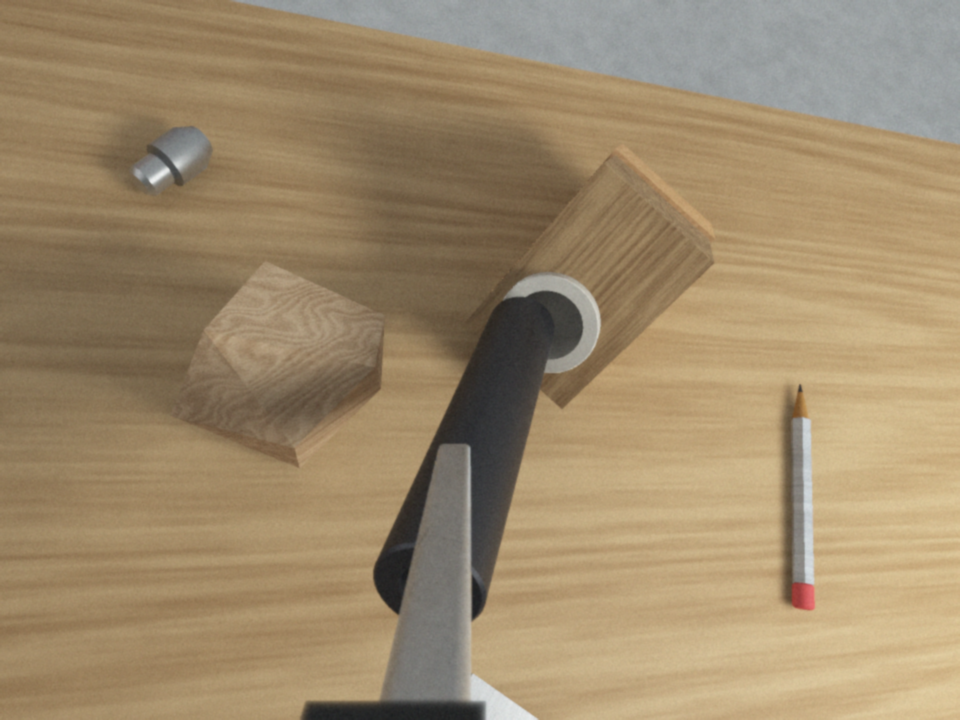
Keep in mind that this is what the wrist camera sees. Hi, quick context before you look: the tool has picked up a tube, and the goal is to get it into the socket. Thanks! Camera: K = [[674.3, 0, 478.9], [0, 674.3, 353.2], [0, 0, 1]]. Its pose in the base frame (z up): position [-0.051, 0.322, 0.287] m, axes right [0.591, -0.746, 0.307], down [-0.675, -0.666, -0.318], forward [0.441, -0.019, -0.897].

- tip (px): (521, 327)
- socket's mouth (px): (547, 325)
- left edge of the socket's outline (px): (511, 322)
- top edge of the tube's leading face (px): (521, 296)
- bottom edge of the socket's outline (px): (545, 359)
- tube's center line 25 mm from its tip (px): (511, 356)
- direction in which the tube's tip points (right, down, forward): [0.21, -0.46, 0.86]
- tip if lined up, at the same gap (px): (546, 327)
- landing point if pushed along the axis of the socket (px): (522, 325)
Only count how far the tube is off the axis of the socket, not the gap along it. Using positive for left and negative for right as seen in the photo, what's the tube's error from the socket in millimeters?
+10 mm
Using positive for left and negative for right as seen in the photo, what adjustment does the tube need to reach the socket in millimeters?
-10 mm
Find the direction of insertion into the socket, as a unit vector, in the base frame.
[0.78, 0.00, -0.63]
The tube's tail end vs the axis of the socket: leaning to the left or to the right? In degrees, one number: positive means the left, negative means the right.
-4
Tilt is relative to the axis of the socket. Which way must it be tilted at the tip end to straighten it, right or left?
right
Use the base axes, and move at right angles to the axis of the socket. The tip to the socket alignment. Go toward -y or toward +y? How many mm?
-y, 7 mm
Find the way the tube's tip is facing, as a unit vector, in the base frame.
[0.82, 0.14, -0.56]
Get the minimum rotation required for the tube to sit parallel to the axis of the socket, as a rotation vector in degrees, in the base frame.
[-5, 4, -6]
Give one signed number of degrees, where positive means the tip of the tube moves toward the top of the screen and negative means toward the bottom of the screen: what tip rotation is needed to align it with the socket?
-8
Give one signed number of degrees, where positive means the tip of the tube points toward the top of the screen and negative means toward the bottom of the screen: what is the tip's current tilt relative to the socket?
8
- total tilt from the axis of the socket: 9 degrees
